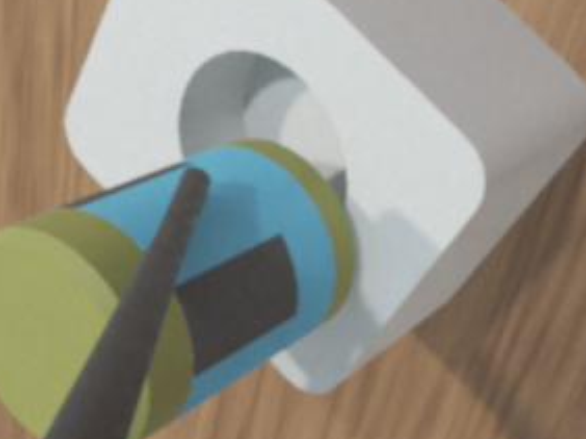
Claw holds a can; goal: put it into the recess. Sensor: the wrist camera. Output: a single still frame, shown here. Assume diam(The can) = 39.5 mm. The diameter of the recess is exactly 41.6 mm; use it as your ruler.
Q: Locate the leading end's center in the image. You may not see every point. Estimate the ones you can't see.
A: (277, 234)
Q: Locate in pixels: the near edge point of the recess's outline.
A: (332, 119)
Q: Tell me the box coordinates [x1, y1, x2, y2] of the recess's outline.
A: [178, 50, 347, 259]
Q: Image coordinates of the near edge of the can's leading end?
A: (340, 205)
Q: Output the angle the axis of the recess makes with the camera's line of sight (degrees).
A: 45°
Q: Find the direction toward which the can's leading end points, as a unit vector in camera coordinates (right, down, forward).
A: [0.50, -0.37, 0.79]
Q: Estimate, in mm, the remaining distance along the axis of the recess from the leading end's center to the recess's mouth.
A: 0.7 mm
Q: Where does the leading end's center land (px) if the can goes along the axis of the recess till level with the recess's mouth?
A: (280, 232)
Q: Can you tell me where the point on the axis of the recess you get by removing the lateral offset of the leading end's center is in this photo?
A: (257, 159)
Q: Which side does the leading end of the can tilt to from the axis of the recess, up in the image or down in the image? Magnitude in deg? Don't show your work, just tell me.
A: down, 1°
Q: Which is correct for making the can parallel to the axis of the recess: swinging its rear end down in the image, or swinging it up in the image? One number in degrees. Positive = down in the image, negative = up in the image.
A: 1
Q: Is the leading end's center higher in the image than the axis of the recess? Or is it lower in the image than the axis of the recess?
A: lower
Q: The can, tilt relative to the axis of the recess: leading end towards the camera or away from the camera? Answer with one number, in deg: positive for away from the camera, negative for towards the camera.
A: 1
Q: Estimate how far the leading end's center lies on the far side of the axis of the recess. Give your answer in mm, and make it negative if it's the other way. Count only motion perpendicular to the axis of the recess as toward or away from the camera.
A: 4.2
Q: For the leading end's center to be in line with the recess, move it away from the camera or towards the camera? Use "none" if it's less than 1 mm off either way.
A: towards
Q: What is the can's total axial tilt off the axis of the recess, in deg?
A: 2°
